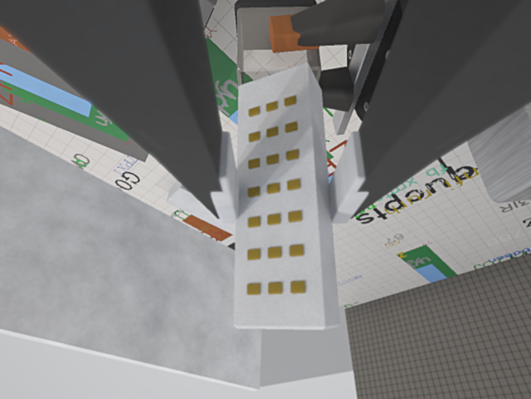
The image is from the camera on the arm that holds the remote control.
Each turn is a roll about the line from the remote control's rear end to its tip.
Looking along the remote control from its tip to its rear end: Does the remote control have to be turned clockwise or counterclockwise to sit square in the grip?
Counterclockwise
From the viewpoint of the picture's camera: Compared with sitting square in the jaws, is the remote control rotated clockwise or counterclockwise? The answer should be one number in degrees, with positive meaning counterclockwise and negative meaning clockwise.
26
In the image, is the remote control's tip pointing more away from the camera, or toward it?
Away
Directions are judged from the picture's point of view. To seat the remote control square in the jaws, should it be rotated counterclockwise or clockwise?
Clockwise
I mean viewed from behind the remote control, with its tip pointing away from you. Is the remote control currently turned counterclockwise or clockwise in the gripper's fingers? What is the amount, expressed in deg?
Counterclockwise, 26°
